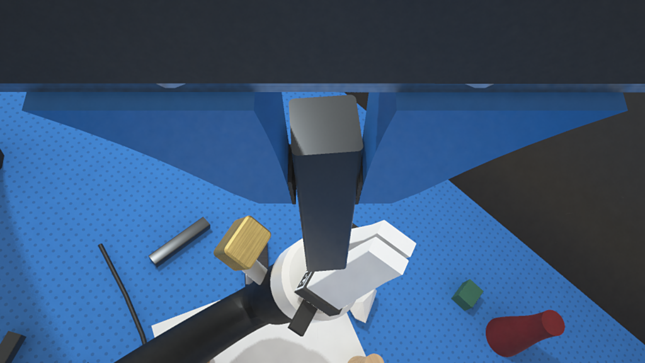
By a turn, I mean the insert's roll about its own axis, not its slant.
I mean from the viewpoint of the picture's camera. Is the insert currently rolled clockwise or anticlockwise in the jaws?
anticlockwise
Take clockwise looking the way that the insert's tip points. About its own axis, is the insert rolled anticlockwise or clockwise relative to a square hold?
anticlockwise
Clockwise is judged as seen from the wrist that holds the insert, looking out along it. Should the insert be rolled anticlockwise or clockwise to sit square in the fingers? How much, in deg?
5° clockwise
